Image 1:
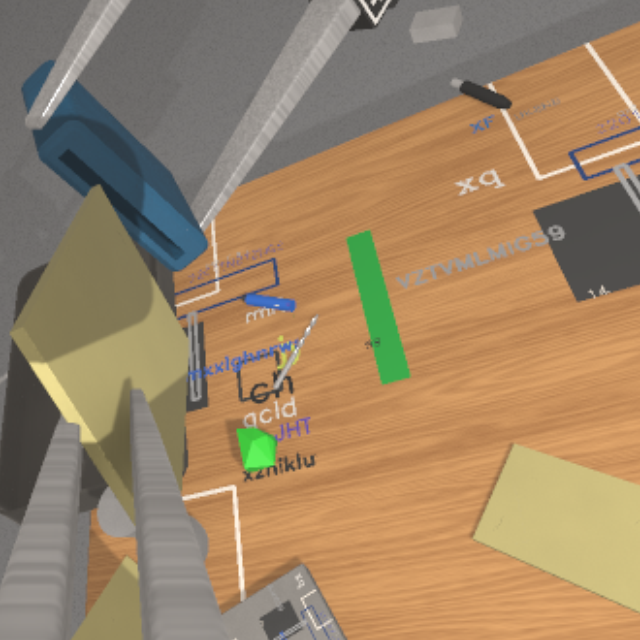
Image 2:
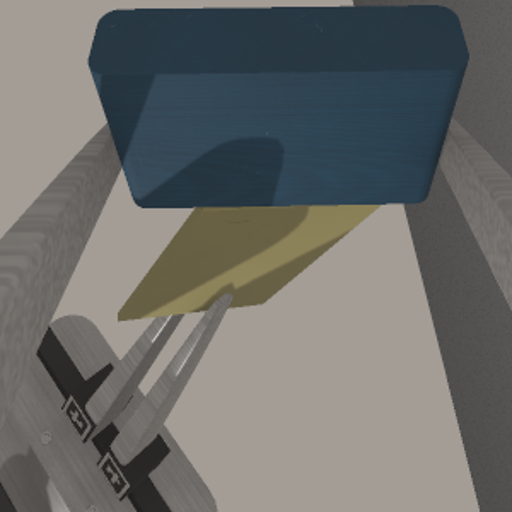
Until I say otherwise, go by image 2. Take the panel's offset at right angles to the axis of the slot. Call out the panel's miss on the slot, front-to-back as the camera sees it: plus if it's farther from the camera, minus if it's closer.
+4.3 mm
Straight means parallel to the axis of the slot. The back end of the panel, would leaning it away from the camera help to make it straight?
No
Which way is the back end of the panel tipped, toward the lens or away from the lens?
Away from the lens
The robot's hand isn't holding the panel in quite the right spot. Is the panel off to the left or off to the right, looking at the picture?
It's off to the right.
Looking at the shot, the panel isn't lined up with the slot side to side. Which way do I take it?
Left
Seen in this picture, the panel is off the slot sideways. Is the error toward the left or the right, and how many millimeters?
Toward the right, 4.7 mm
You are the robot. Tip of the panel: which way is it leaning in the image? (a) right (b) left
a
